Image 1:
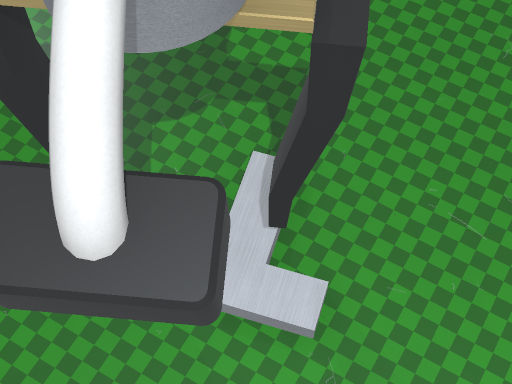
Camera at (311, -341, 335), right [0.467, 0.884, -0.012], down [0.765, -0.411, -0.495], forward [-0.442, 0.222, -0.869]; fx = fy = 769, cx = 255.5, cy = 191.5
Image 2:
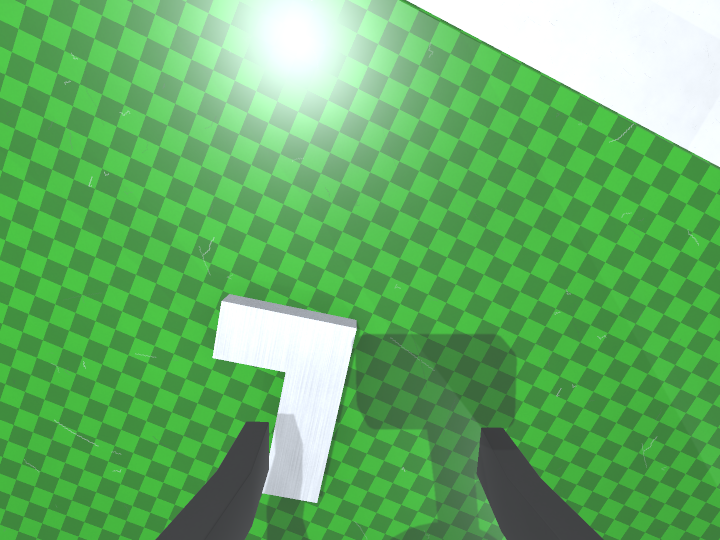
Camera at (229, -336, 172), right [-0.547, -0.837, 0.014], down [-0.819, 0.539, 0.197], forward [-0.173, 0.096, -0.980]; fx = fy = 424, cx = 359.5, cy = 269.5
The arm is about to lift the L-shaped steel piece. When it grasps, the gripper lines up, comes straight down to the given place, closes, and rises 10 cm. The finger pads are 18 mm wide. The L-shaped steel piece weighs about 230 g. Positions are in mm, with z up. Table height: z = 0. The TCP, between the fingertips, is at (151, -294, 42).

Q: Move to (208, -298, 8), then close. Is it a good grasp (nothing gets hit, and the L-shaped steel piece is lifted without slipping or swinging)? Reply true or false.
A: false

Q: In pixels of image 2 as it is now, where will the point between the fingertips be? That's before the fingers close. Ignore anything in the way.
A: (301, 283)

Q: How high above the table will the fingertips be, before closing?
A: 8 mm
